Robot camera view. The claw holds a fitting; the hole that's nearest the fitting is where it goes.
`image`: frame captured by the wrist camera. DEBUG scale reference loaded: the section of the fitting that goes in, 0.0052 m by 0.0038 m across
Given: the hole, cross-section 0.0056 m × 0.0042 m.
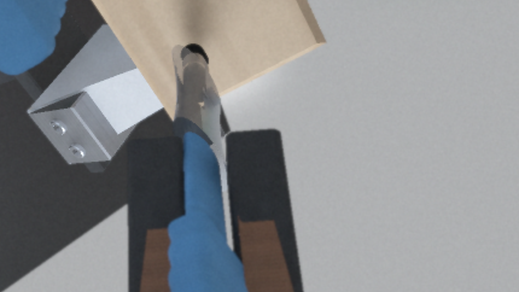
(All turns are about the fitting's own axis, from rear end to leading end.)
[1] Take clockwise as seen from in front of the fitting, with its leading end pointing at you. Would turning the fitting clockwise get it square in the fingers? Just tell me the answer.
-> No
